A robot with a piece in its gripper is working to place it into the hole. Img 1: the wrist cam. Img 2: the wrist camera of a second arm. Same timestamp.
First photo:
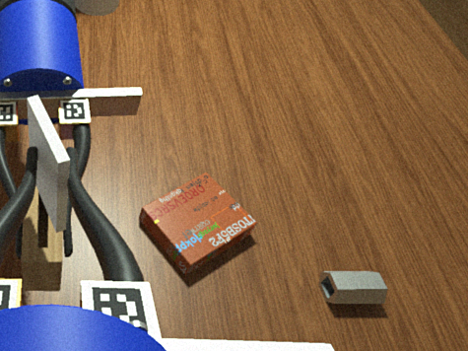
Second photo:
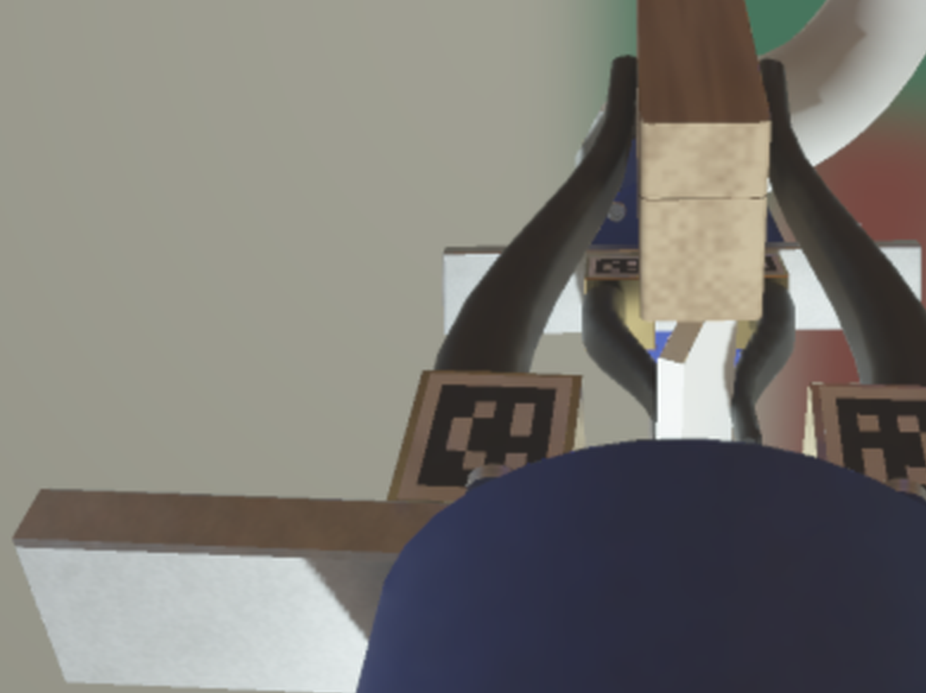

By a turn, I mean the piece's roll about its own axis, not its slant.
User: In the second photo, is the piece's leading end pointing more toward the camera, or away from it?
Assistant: Toward
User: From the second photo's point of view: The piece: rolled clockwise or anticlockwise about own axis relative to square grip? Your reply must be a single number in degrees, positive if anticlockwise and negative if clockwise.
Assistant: -22.0
